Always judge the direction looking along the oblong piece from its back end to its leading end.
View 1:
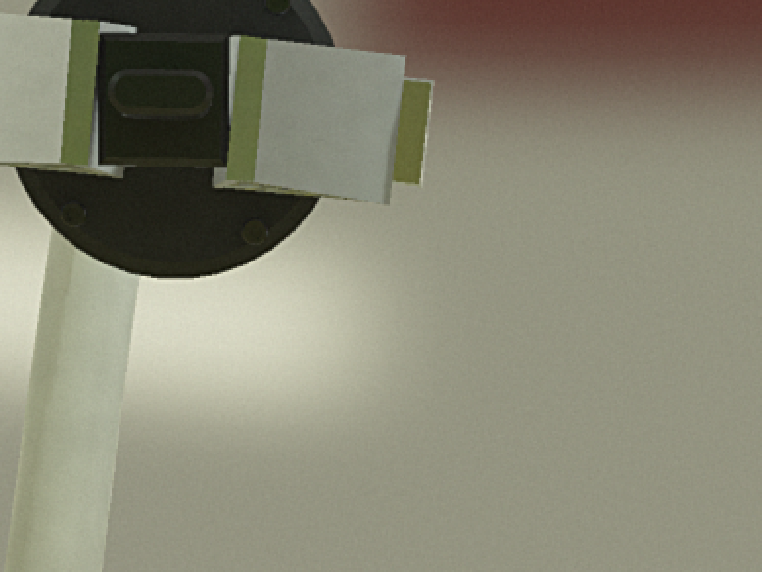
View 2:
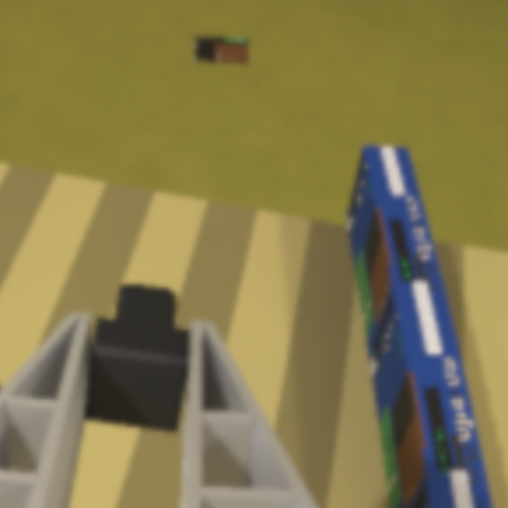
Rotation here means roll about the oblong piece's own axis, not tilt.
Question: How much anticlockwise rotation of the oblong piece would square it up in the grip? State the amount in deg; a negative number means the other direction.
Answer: 4.9
